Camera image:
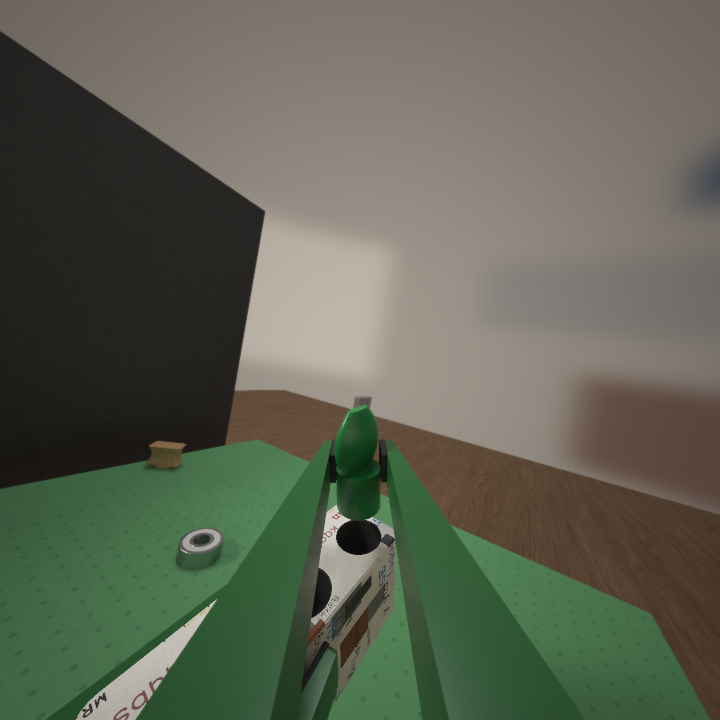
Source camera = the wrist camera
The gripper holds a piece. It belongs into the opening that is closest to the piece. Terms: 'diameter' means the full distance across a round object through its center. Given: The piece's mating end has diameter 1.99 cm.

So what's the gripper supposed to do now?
It's lined up and straight, so push it straight in.
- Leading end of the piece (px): [358, 505]
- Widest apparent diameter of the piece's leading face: 41 px
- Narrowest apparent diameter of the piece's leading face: 27 px
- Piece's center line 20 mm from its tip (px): [358, 464]
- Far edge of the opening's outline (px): [358, 519]
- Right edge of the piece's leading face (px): [379, 505]
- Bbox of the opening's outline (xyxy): [337, 519, 380, 554]
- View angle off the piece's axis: 54°
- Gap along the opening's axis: 15.5 mm
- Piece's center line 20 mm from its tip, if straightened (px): [358, 465]
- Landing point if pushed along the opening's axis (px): [358, 535]
